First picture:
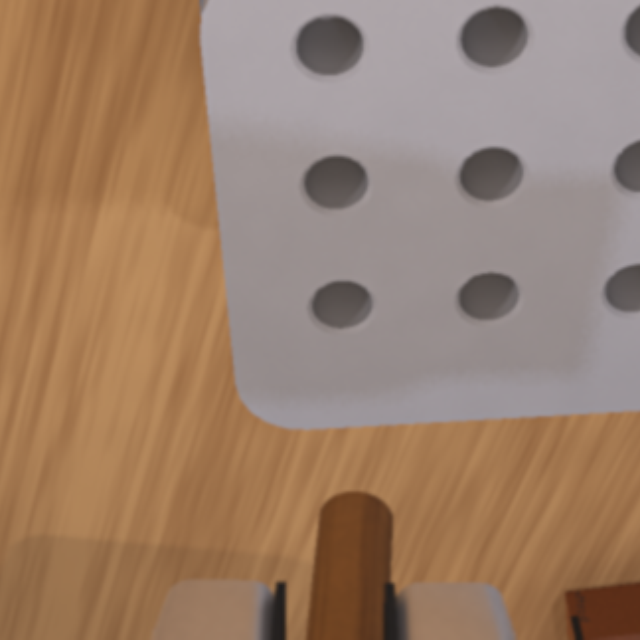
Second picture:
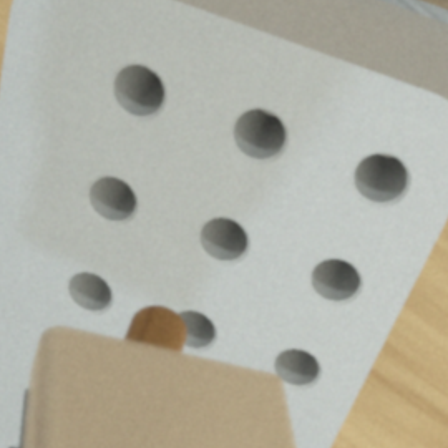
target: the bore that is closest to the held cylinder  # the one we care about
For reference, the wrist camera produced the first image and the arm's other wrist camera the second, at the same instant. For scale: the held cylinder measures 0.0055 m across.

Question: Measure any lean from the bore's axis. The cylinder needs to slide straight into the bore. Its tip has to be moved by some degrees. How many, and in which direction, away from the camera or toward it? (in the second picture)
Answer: 6 degrees, toward the camera.
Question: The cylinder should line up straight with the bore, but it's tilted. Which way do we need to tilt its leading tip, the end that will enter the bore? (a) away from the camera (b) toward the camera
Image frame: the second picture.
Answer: b
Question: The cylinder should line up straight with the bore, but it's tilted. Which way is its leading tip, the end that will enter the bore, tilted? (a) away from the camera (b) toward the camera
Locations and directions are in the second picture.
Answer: a
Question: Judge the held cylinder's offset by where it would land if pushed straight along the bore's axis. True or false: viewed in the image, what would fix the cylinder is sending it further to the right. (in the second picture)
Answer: True
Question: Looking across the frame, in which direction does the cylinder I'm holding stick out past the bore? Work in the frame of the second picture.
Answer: To the left.
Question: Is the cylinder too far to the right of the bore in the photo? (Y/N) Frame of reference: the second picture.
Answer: N
